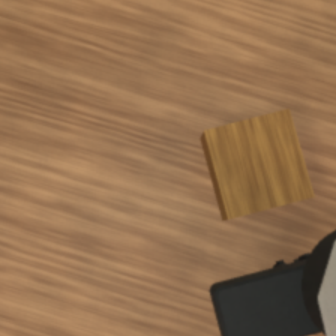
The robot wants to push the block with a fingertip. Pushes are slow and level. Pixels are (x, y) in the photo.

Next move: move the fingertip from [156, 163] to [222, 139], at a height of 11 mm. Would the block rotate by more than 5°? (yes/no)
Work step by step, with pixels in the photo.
In the photo, it goes mostly right.
The center of mass is at [254, 166].
The push's line passes above the center of mass.
Pushing right, above the center of mass, turns it clockwise.
Answer: yes
